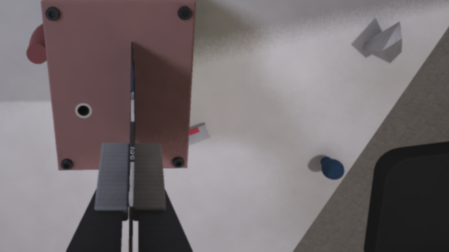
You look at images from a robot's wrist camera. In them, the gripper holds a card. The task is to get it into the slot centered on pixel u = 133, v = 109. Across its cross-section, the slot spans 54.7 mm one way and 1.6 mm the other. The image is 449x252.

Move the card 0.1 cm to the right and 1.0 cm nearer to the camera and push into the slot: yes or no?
No. That move goes the wrong way. Move the card 0.1 cm to the right and 1.0 cm further from the camera. Then slide it straight in.
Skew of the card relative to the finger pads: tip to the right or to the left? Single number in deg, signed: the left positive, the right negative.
+1
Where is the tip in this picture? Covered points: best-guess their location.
x=131, y=92
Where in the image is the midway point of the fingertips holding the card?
x=131, y=148
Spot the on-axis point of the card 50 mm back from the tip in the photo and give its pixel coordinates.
x=131, y=153
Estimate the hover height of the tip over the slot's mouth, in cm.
0.2 cm
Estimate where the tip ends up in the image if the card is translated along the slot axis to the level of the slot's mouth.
x=131, y=91
